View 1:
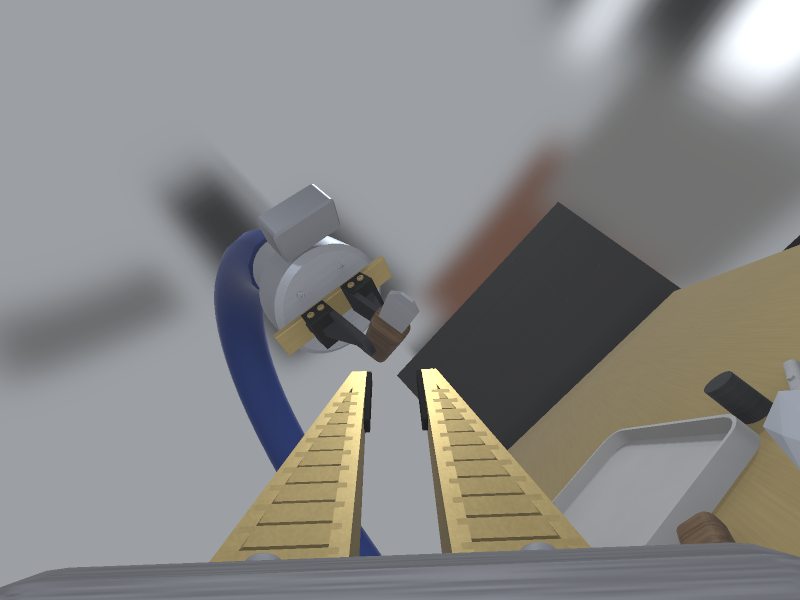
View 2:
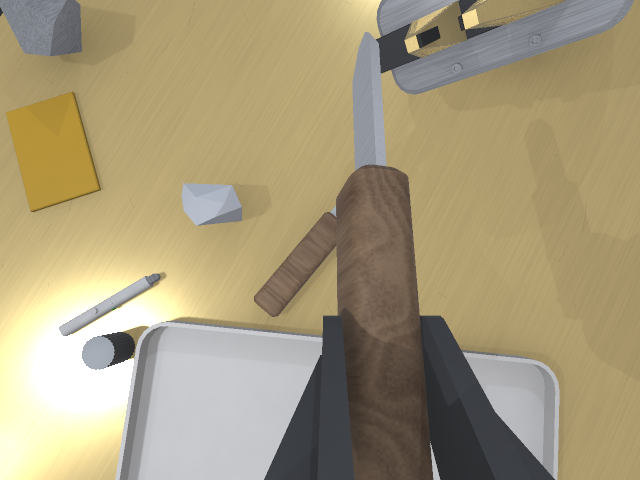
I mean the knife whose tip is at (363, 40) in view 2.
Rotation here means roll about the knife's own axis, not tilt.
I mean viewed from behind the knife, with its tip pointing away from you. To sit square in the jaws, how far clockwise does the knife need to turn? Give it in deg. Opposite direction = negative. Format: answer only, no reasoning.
-13.2
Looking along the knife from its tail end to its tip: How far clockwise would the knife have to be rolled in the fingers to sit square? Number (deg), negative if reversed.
-13.2
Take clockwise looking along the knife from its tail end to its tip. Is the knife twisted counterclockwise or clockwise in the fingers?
Clockwise
